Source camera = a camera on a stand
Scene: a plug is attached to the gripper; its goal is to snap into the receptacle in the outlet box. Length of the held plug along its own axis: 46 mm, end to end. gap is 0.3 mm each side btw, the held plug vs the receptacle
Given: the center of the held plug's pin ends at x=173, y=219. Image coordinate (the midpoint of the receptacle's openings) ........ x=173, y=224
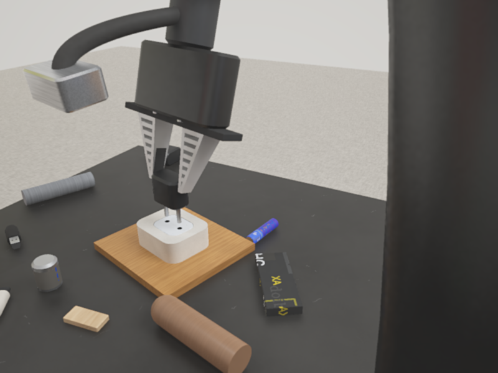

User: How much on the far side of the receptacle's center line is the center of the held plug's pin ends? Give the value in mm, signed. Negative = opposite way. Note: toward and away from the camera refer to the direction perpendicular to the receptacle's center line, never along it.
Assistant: 0.0

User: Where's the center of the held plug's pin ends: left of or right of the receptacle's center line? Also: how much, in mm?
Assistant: Right, 0.2 mm

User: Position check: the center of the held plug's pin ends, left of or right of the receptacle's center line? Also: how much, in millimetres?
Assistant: Right, 0.2 mm

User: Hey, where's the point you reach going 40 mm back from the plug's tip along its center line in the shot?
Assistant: x=169, y=181

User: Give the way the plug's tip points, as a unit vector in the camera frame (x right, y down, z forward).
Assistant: [0.01, 0.90, 0.44]

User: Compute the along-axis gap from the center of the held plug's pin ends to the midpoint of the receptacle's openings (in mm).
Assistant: 6.1 mm
